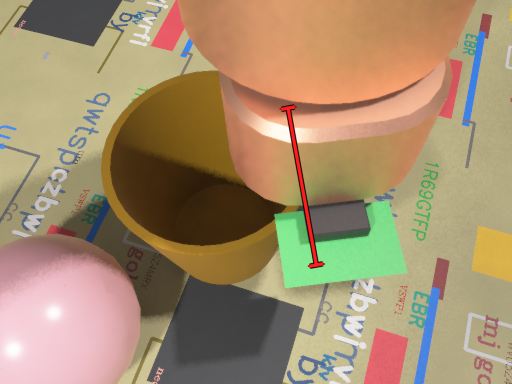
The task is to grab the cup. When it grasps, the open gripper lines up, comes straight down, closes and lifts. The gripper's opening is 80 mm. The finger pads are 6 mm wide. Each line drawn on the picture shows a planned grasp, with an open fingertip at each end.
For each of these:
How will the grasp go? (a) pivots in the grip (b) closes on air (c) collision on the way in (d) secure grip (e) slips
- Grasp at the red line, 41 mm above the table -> e
